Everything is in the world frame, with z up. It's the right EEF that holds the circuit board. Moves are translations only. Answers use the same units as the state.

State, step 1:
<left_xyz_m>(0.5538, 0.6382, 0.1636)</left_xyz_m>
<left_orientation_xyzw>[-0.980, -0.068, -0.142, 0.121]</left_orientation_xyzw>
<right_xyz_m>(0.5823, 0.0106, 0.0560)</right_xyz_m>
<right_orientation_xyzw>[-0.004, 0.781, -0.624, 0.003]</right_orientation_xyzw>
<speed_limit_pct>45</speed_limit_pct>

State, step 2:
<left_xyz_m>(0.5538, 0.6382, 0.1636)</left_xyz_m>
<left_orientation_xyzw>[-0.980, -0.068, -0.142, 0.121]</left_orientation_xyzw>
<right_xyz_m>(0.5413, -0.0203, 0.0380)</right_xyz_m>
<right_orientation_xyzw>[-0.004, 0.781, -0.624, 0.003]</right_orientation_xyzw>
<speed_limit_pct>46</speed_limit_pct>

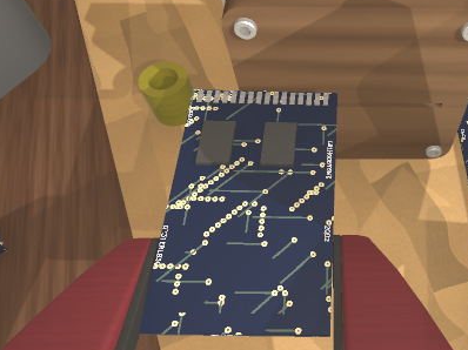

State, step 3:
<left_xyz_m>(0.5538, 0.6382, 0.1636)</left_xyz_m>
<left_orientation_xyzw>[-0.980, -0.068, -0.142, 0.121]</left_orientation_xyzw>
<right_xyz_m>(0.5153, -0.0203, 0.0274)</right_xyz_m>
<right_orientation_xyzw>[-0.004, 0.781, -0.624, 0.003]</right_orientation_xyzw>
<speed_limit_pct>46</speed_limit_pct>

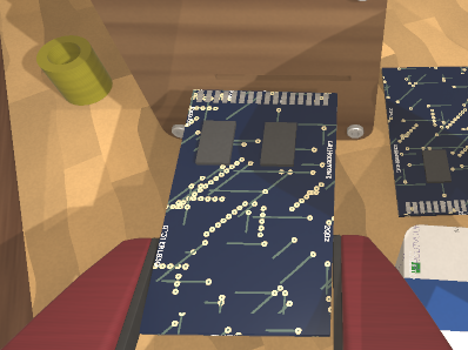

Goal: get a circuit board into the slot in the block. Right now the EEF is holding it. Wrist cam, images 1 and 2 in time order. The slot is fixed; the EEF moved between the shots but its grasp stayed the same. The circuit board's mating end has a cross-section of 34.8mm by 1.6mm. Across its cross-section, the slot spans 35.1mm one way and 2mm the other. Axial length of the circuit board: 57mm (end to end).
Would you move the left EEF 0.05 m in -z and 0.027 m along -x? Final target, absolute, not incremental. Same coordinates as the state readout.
(0.5268, 0.6382, 0.1136)
